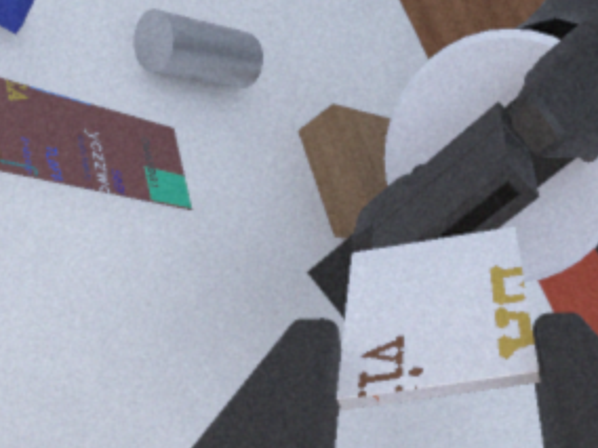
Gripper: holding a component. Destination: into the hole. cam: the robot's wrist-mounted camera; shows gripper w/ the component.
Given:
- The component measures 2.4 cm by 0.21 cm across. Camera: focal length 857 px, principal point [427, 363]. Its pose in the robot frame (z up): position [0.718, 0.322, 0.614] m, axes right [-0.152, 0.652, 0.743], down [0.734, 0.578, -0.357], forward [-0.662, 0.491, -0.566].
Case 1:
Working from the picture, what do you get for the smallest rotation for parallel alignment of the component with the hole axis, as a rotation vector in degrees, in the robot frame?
[0, 0, 0]
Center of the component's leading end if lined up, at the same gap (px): [452, 263]
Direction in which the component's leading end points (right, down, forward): [-0.01, -0.64, 0.77]
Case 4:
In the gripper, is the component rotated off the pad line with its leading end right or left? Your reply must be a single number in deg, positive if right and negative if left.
0
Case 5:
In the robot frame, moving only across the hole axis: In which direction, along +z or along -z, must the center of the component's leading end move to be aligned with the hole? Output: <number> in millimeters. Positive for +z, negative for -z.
0.0
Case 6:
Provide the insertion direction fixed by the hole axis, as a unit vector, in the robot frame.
[-0.98, 0.00, -0.21]
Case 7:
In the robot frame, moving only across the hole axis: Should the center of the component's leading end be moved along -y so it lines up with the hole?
No
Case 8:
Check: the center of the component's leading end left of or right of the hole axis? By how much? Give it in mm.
2.6 mm left
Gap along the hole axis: 6.9 mm
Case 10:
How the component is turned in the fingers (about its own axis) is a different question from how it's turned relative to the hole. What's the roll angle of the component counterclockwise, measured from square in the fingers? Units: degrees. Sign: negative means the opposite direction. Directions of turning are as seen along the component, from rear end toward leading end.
9
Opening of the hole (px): [451, 239]
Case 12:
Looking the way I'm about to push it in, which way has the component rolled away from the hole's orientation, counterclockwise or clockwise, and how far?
Clockwise, 32°.
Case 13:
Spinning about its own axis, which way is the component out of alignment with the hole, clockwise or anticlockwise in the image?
It's out clockwise.
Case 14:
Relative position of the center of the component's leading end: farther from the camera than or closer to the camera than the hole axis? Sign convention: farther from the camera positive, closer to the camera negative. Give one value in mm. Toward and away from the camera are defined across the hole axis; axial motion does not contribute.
-3.3
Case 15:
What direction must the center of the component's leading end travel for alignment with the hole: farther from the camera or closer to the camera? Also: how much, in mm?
3.3 mm farther
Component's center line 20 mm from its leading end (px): [436, 329]
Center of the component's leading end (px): [434, 245]
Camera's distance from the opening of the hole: 13.4 cm
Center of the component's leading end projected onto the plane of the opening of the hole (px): [433, 221]
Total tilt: 0°
